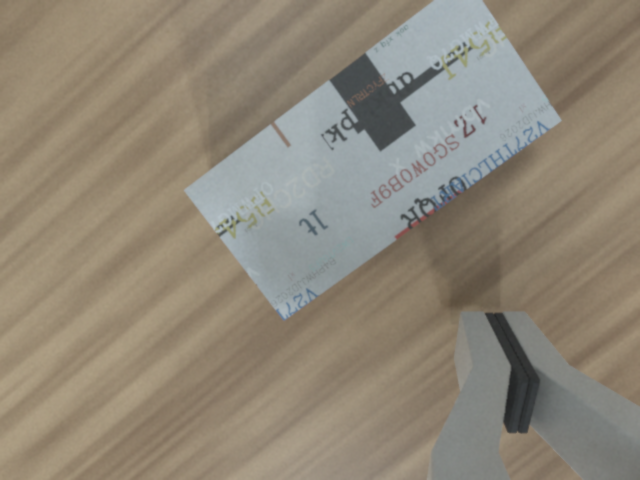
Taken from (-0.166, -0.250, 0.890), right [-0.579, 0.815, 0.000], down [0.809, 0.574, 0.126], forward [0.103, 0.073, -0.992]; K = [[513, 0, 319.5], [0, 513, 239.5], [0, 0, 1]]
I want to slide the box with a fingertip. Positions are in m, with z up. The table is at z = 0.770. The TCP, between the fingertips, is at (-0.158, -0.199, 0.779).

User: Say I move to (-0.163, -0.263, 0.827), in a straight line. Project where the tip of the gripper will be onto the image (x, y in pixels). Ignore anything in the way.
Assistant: (215, 131)

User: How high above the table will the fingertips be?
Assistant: 0.057 m

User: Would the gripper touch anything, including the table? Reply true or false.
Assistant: false

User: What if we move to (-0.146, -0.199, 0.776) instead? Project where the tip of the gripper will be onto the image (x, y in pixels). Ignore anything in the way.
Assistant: (451, 374)
